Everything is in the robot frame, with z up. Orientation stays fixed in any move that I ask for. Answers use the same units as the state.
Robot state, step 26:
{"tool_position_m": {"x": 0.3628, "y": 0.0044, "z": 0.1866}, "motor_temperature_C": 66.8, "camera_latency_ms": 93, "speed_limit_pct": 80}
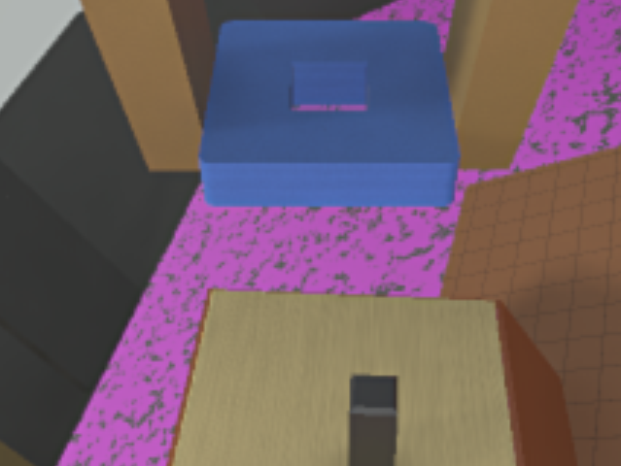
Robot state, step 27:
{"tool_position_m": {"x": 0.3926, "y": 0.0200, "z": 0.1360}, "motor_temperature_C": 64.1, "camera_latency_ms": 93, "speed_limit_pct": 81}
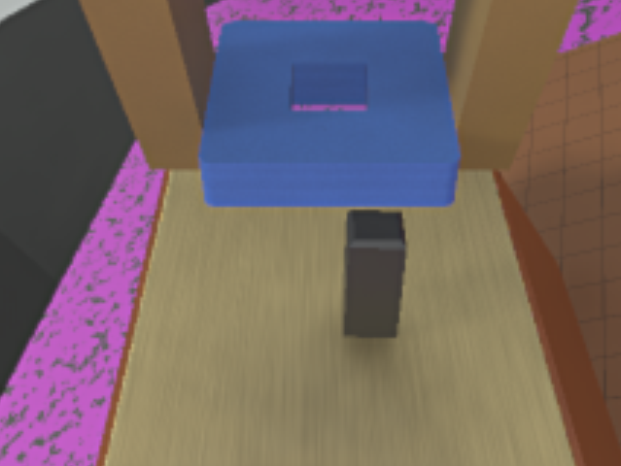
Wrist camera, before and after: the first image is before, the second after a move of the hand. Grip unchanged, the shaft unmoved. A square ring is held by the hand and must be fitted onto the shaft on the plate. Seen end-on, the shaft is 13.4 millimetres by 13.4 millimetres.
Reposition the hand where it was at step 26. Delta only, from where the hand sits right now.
{"x": -0.0298, "y": -0.0156, "z": 0.0506}
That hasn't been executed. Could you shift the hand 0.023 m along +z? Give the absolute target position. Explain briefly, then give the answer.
Now at {"x": 0.3926, "y": 0.0200, "z": 0.1360}
Move by {"x": 0.0000, "y": 0.0000, "z": 0.0230}
x: 0.3926 + 0.0000 = 0.3926
y: 0.0200 + 0.0000 = 0.0200
z: 0.1360 + 0.0230 = 0.1590
So: {"x": 0.3926, "y": 0.0200, "z": 0.1590}
